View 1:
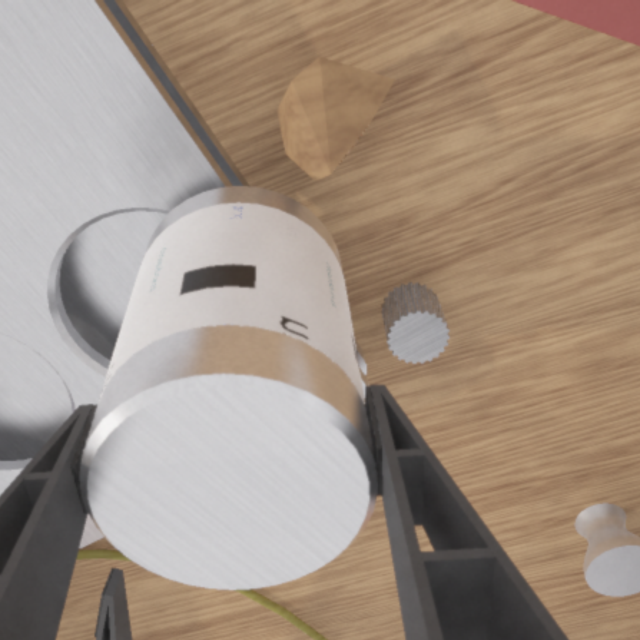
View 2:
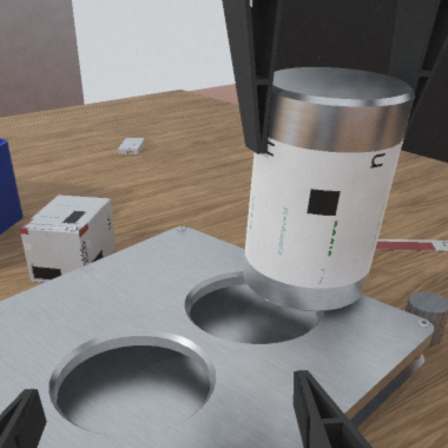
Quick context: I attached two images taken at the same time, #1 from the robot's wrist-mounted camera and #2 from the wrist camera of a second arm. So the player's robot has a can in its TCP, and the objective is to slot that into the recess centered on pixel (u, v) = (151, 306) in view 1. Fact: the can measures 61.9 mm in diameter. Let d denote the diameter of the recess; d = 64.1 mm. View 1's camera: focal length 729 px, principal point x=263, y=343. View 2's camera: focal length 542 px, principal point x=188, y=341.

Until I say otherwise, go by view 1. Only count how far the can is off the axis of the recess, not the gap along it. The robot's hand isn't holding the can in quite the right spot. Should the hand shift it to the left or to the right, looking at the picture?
It should shift it to the left.
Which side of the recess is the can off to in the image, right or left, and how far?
Right, 26 mm
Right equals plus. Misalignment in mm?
26 mm
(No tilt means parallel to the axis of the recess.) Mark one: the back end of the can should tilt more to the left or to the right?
left
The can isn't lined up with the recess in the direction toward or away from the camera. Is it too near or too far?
Too near
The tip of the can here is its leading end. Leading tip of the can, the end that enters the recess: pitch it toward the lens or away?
Away
